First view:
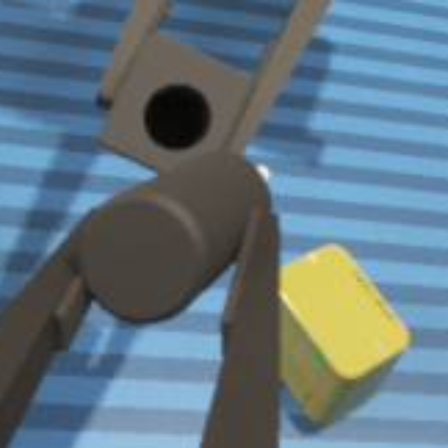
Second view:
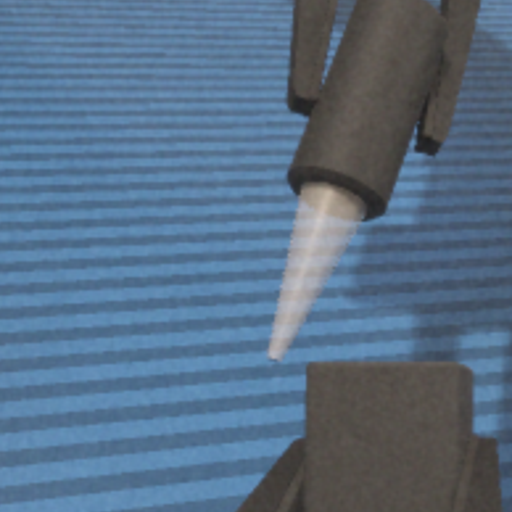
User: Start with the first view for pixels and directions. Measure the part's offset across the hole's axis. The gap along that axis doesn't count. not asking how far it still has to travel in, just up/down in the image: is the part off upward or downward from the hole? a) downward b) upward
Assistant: a
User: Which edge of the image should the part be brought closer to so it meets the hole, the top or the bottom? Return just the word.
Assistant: top
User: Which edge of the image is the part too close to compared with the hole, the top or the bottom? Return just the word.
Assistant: bottom
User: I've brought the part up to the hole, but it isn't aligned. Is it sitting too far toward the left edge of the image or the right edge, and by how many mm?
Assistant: The right edge, 15.2 mm
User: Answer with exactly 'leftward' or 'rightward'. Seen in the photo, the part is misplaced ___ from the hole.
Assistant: rightward
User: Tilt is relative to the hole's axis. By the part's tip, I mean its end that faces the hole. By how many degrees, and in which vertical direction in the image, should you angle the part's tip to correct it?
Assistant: 8° down
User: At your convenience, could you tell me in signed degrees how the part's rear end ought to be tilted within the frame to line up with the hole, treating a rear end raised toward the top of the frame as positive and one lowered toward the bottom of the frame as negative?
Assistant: +8°
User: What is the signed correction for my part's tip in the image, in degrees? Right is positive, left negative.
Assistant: -19°
